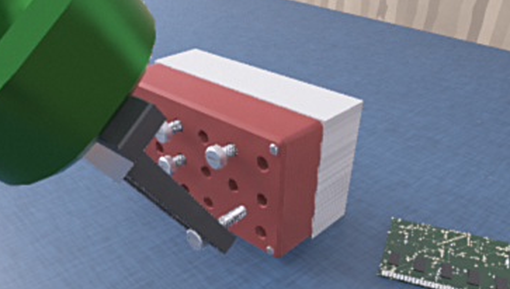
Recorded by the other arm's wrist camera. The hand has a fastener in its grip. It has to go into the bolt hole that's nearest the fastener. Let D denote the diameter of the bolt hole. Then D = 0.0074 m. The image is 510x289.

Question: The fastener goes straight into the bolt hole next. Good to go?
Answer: Yes. It's lined up and straight, so slide it straight in.
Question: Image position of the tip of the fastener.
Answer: (242, 210)
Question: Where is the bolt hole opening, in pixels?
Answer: (261, 200)
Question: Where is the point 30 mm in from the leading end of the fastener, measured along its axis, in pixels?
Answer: (199, 237)
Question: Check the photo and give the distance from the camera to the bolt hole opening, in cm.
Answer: 23.5 cm
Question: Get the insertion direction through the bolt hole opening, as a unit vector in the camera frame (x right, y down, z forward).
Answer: [0.67, -0.47, 0.57]
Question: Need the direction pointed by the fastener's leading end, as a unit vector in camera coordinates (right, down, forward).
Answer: [0.67, -0.48, 0.57]
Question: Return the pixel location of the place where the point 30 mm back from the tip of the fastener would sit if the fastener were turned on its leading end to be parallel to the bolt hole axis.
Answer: (199, 237)
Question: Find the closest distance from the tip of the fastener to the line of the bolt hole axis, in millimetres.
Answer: 0 mm
